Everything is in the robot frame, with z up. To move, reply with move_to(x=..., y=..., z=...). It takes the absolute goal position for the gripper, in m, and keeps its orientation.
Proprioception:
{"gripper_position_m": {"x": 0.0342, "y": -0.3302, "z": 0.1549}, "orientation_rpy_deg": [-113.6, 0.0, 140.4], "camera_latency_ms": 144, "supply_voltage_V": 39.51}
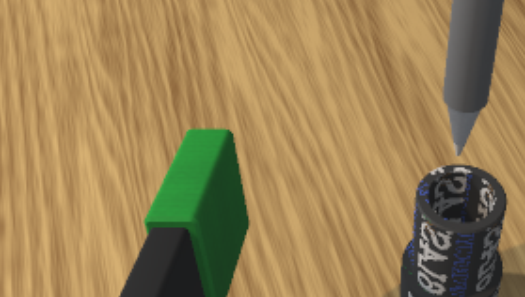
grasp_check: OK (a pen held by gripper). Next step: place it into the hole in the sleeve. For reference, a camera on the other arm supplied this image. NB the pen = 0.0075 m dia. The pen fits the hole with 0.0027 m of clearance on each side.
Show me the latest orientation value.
[-113.6, 0.0, 140.4]

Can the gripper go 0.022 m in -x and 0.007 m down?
move_to(x=0.0122, y=-0.3302, z=0.1479)

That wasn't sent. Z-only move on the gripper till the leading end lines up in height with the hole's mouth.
move_to(x=0.0342, y=-0.3302, z=0.1422)
